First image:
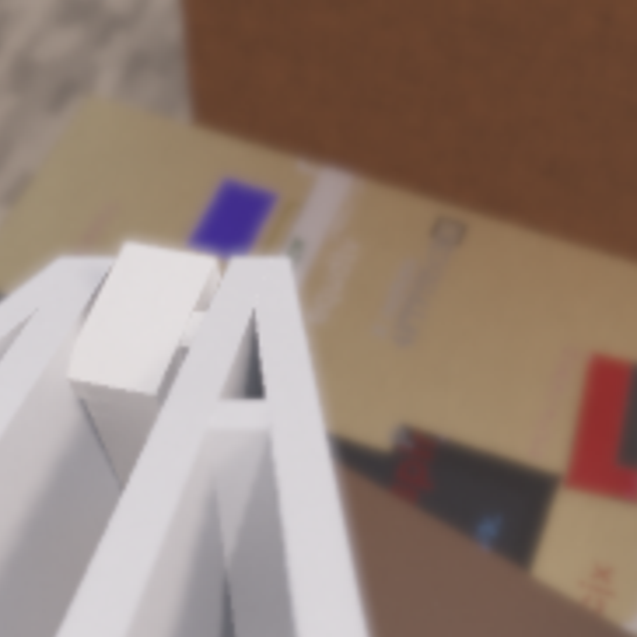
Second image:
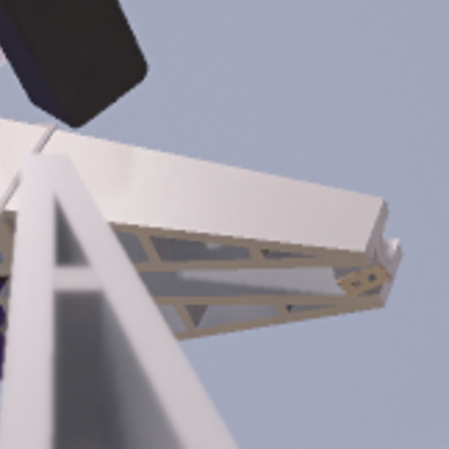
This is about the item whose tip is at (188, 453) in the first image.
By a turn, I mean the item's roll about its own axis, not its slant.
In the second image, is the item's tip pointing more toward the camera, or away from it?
Toward
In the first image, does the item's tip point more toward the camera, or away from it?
Away
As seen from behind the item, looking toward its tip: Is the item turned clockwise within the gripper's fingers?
Yes
